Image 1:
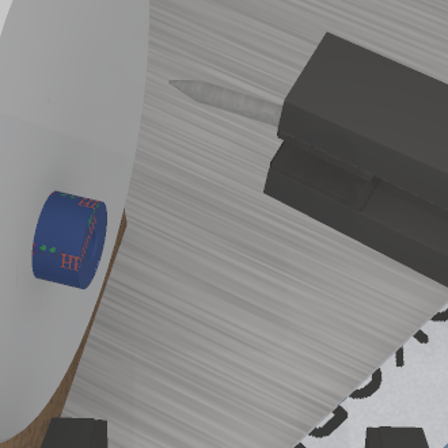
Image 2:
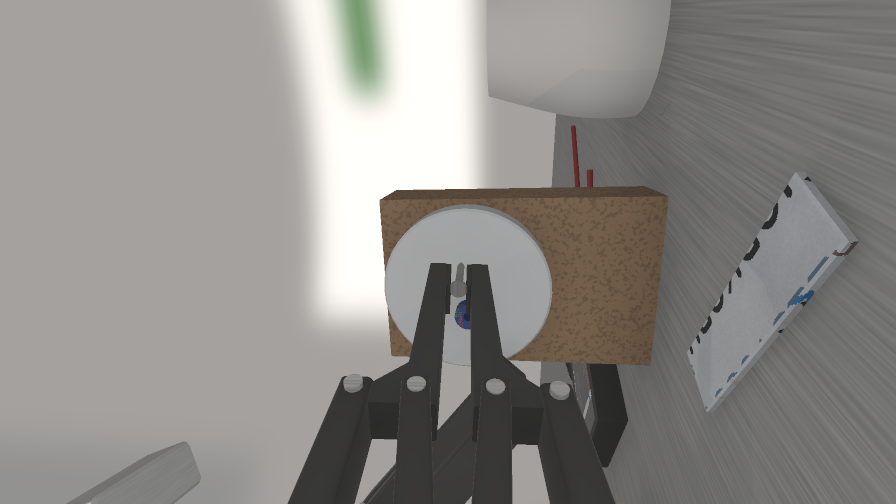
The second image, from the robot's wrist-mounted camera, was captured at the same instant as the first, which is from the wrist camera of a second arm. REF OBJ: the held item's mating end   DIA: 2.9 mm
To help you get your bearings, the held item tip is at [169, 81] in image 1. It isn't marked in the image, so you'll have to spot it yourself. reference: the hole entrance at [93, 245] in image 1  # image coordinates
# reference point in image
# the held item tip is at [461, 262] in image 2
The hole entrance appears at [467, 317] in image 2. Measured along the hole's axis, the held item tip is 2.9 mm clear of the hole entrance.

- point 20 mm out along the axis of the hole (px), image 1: [241, 281]
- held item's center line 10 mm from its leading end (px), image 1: [238, 103]
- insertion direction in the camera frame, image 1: [-0.96, -0.24, 0.12]
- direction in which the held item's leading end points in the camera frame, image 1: [-0.94, -0.32, 0.09]
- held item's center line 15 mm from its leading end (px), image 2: [459, 276]
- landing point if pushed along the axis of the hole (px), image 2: [461, 260]
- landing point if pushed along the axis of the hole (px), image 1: [148, 77]

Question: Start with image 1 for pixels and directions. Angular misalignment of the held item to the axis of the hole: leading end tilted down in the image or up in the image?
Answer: up

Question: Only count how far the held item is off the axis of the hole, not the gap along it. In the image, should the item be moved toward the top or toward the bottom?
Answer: Bottom

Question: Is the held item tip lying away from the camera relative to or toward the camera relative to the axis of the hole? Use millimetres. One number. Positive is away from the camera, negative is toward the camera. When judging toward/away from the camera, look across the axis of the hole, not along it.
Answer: 11.7

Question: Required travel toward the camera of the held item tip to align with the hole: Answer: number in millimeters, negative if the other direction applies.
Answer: 11.7

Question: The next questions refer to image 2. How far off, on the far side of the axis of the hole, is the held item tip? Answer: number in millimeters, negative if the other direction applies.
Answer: -24.7

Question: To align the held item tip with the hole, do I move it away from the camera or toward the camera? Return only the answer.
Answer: away
